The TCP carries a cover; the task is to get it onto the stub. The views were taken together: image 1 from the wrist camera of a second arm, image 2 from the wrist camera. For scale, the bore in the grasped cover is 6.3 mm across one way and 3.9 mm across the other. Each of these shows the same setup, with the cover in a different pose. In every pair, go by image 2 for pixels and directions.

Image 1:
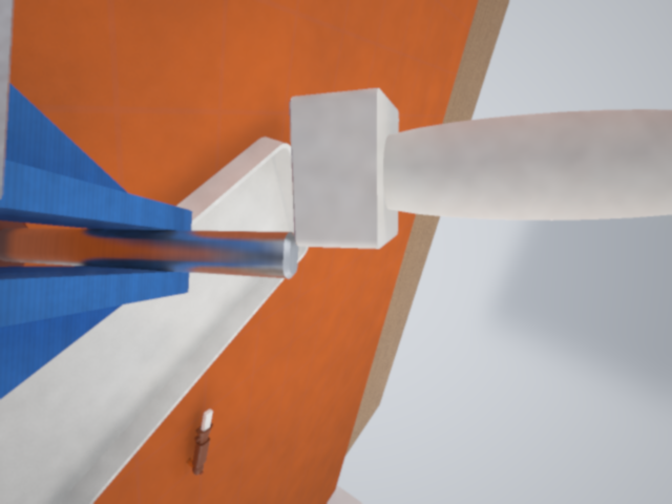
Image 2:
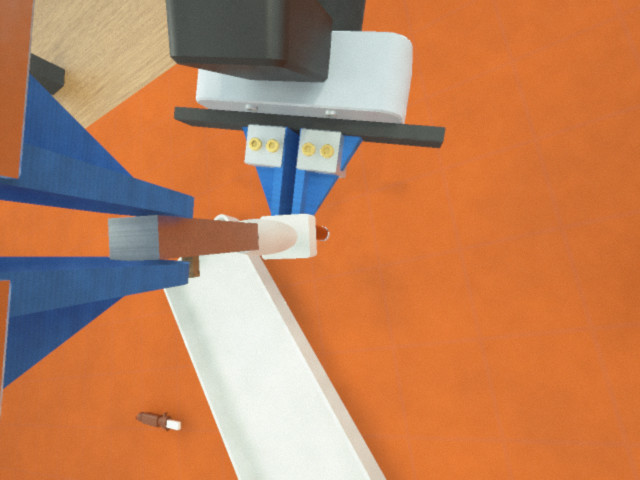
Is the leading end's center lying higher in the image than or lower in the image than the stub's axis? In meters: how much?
Lower, 0.004 m

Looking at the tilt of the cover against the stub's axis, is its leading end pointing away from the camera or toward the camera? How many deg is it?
0°

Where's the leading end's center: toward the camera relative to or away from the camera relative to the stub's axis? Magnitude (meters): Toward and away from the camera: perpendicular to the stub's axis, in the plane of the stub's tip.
Toward, 0.011 m

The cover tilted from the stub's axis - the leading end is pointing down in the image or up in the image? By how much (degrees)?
Up, 2°
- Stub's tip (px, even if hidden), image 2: [268, 222]
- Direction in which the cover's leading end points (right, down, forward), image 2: [0.23, -0.01, 0.97]

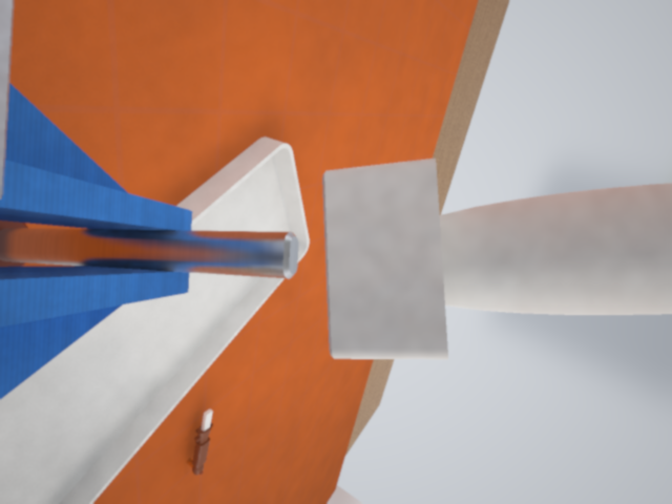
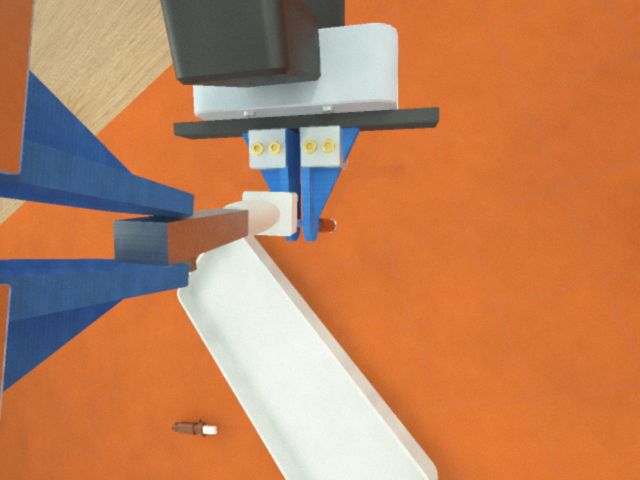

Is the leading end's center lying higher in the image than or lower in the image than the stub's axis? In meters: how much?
Higher, 0.004 m

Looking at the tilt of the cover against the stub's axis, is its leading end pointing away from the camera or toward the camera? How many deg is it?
Away, 6°

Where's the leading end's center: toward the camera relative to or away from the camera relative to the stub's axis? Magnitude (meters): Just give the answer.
Away, 0.001 m

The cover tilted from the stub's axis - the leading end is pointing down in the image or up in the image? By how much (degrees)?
Up, 6°
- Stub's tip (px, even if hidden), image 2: [283, 222]
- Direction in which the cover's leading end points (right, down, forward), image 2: [0.13, -0.13, 0.98]

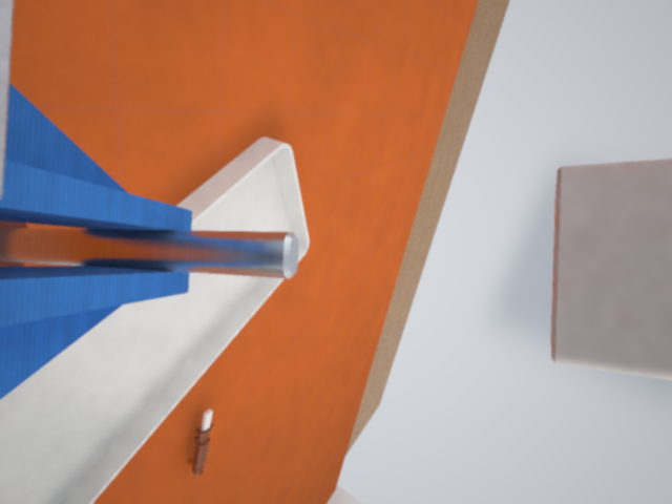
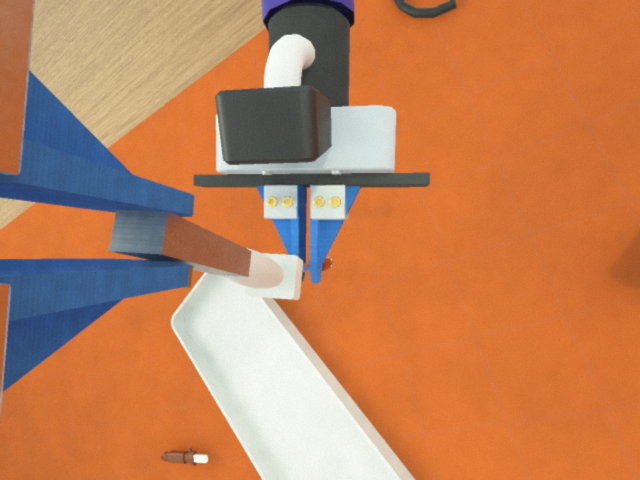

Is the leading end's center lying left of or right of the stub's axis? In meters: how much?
0.000 m

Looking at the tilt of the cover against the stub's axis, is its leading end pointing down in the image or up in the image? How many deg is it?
Down, 9°

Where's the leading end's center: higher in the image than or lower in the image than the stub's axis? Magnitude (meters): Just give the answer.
Lower, 0.002 m

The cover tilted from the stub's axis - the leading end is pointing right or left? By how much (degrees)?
0°
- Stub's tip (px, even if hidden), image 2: [296, 269]
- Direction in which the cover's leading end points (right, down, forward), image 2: [0.15, 0.19, 0.97]

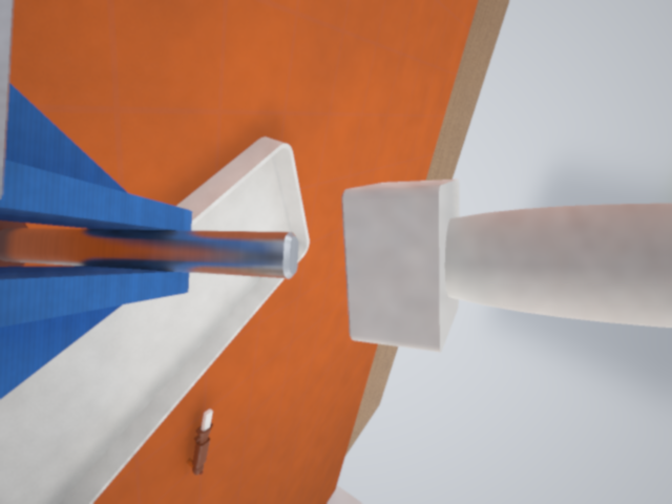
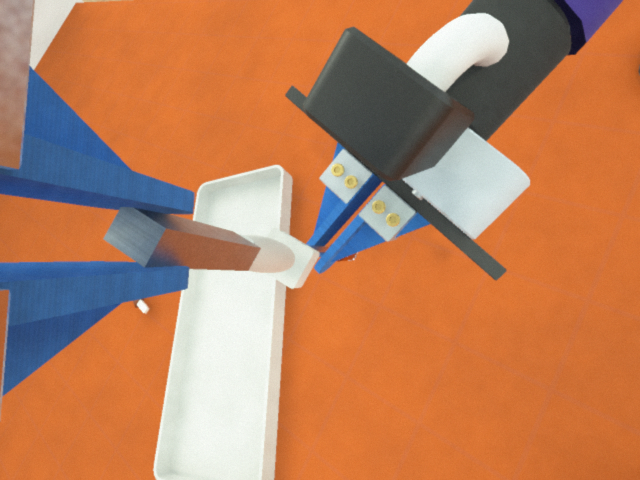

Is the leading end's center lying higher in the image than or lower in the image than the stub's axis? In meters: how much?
Lower, 0.003 m

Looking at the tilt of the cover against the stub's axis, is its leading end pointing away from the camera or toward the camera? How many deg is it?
Away, 3°

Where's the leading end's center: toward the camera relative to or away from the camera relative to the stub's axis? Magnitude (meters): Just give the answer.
Away, 0.003 m

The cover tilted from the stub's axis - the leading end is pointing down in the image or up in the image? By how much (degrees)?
Down, 3°
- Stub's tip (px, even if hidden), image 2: [304, 250]
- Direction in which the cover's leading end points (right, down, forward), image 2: [0.22, 0.10, 0.97]
